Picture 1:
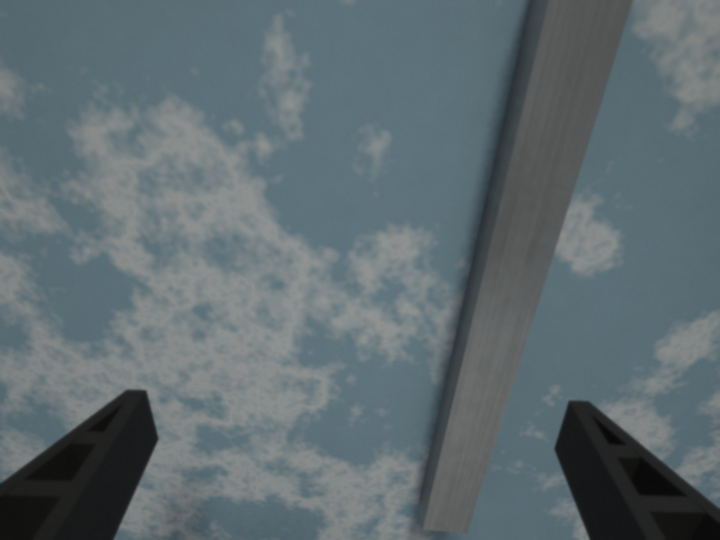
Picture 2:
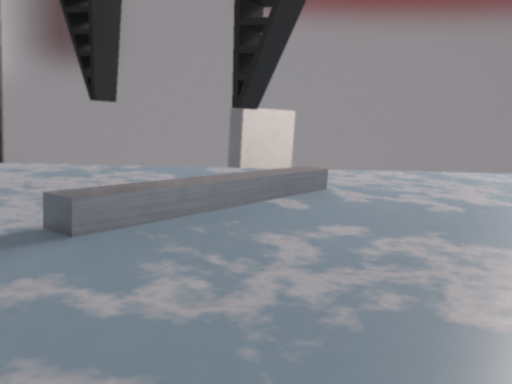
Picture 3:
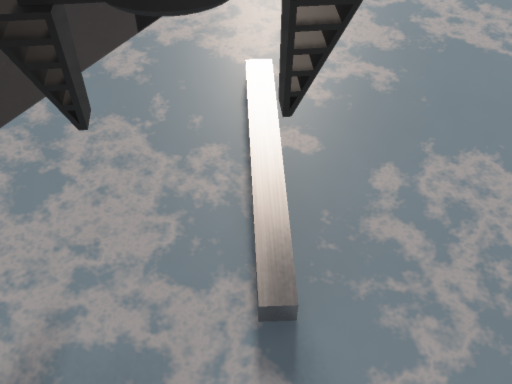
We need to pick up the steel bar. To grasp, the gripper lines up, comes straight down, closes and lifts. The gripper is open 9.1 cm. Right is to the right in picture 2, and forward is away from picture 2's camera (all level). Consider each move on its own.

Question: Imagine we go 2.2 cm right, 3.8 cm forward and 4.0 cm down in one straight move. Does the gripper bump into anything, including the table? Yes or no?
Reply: Yes

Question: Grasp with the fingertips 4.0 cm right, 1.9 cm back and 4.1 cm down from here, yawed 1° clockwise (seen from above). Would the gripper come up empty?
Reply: No.

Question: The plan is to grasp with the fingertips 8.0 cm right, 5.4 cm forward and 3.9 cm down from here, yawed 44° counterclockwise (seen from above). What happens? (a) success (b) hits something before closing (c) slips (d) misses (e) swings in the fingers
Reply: c

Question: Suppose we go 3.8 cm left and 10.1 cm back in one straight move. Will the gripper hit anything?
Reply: No

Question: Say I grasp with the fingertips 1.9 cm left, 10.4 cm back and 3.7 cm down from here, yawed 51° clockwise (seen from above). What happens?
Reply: A finger catches its edge, and pushes it aside.

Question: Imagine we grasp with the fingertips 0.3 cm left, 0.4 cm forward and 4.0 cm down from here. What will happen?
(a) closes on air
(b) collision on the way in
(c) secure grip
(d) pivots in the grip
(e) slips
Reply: b

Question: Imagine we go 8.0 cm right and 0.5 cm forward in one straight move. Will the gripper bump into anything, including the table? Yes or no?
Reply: No

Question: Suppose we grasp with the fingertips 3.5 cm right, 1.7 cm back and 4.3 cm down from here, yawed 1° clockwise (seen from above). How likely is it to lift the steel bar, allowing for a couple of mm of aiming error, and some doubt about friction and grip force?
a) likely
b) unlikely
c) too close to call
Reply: a
